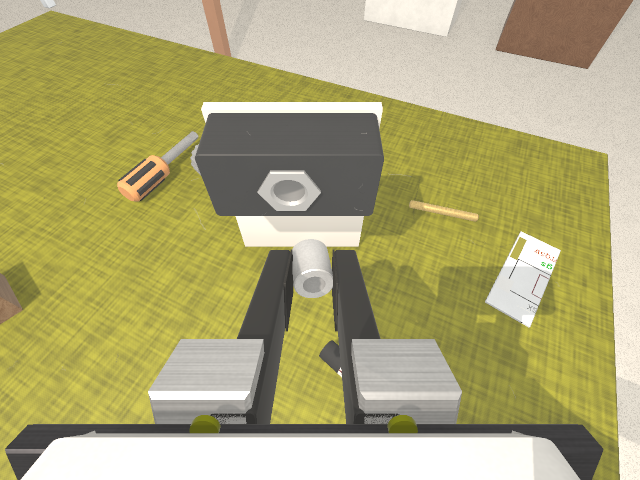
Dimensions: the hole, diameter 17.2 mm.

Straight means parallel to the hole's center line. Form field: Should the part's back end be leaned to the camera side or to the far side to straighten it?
The back end should be leaned 18° to the far side.
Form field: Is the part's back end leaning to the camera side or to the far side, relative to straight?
The back end leans 18° to the camera side.
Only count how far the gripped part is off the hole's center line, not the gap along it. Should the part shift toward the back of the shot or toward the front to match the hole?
Toward the back
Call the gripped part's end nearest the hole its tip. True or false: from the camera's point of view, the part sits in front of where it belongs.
True
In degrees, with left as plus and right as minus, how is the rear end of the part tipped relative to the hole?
-5°
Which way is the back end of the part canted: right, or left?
It's canted right.
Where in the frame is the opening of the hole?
[289, 193]
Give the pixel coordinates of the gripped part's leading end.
[309, 253]
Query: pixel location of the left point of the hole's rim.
[273, 192]
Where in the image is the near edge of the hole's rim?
[289, 182]
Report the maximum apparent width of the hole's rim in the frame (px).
32 px
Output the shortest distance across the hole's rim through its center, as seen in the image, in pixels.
22 px
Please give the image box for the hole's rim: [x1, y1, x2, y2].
[273, 182, 304, 203]
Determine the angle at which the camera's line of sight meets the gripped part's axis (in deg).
40 degrees
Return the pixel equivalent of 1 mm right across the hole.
1.8
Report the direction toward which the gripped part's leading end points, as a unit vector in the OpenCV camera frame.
[-0.12, -0.61, 0.79]
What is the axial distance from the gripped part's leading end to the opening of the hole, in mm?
42.9 mm
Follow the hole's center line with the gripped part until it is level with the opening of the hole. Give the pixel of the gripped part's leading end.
[310, 185]
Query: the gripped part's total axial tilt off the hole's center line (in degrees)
18 degrees
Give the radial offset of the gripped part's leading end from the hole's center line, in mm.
13.4 mm
